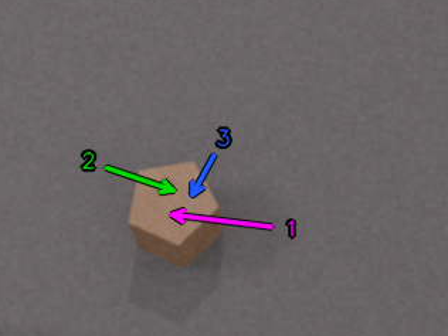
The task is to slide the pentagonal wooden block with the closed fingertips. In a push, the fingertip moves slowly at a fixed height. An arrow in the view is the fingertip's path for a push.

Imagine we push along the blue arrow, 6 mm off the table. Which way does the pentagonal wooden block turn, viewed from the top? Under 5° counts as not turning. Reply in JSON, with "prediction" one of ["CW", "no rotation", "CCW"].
{"prediction": "no rotation"}
